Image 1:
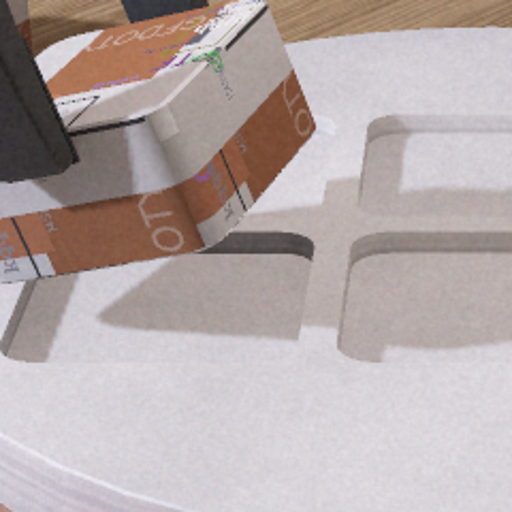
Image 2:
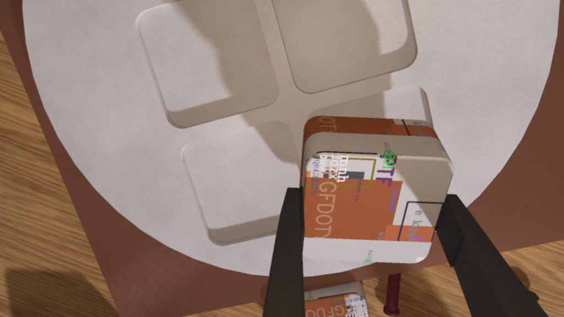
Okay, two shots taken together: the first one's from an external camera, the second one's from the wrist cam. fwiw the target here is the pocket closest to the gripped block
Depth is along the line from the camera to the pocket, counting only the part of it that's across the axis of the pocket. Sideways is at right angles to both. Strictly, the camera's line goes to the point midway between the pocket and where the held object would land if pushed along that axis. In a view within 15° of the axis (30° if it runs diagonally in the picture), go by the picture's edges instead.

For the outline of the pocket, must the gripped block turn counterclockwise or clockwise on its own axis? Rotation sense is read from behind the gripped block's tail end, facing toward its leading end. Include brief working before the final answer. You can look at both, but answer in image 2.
Across its leading end, its midline runs from (301, 168) to (420, 173)
Matched to the pocket, that would run from (303, 184) to (421, 157)
So it's rolled about 19° clockwise
=> Counterclockwise
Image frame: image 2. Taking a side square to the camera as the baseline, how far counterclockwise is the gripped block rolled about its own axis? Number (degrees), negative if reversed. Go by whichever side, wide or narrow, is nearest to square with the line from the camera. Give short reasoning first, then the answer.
Across its leading end, its midline runs from (301, 168) to (420, 173)
Square to the camera, that would run from (303, 183) to (421, 157)
So it's rolled about 19° clockwise
=> -19
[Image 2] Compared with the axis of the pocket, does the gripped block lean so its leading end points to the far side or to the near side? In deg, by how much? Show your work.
Leading end at (361, 170)
20 mm back along its center line: (368, 198)
If it were straight, that would be at (365, 185)
The difference has a component of 14.5 px to the far side
At about 2.32 px/mm, that's 14.5 / 2.32 = 6.2 mm
Its tail end leans asin(6.2 / 20) = 18° that way, so its leading end points to the near side
=> Near side, 18 deg
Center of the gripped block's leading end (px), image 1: (158, 203)
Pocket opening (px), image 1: (163, 293)
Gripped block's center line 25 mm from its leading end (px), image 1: (109, 92)
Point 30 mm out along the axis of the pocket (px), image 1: (152, 155)
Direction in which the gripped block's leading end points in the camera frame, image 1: [0.32, 0.85, 0.41]
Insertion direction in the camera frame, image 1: [0.01, 0.89, 0.46]
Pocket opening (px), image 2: (375, 154)
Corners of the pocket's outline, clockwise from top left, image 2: (302, 113), (424, 80), (447, 196), (332, 221)
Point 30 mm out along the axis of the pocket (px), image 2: (384, 173)
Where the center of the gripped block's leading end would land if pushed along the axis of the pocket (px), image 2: (358, 161)
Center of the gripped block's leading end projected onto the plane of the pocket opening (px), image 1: (164, 274)
